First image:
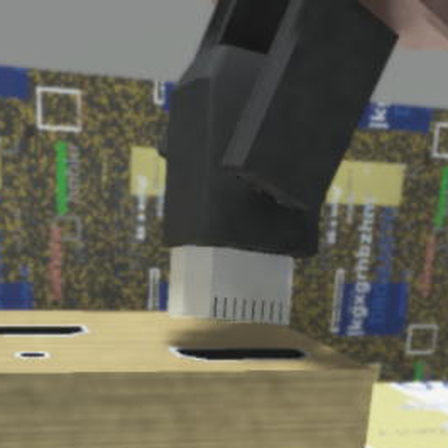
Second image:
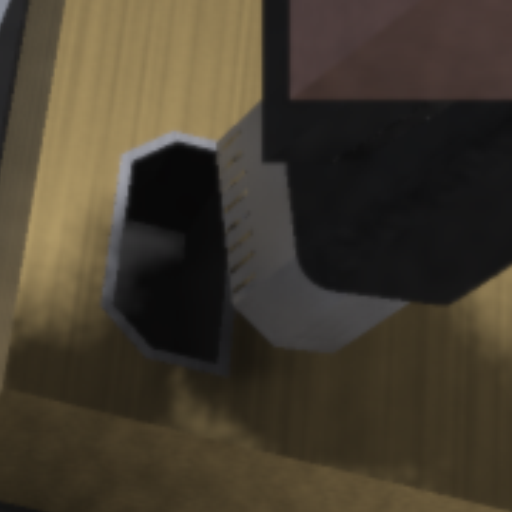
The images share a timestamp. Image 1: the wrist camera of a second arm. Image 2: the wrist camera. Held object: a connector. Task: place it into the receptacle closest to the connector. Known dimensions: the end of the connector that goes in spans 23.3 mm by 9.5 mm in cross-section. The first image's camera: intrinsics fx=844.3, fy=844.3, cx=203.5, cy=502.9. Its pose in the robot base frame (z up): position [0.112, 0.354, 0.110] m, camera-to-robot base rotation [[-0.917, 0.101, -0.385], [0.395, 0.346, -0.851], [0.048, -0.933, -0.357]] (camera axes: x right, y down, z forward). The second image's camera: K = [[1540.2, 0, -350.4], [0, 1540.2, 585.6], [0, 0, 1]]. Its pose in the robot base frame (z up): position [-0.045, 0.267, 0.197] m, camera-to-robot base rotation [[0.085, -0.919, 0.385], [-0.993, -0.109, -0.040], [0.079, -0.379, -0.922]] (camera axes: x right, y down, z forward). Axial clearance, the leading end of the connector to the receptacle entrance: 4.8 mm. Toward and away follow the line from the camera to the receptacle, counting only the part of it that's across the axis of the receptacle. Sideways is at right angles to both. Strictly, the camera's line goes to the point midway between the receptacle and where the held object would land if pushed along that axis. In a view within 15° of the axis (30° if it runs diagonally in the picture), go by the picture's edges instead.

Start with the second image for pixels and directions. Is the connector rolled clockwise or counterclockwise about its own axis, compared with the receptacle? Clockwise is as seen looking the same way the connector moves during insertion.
Counterclockwise
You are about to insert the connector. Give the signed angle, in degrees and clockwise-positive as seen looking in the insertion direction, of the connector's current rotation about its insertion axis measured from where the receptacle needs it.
-13°
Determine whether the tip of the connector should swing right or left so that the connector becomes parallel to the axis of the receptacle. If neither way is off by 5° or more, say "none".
Right
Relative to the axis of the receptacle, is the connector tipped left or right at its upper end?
Right
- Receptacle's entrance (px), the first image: [243, 354]
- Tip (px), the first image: [234, 321]
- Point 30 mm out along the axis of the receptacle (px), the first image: [255, 178]
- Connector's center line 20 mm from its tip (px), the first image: [242, 210]
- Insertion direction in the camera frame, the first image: [-0.05, 0.93, 0.36]
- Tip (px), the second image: [270, 231]
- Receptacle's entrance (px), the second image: [175, 244]
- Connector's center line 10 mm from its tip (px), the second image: [340, 172]
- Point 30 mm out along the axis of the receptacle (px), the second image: [332, 11]
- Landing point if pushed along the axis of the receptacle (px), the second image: [247, 261]
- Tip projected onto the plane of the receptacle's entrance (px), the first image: [232, 347]
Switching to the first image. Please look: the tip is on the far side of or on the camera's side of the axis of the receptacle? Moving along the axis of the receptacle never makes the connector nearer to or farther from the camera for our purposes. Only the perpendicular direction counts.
Far side
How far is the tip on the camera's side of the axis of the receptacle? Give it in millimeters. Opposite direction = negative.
-7
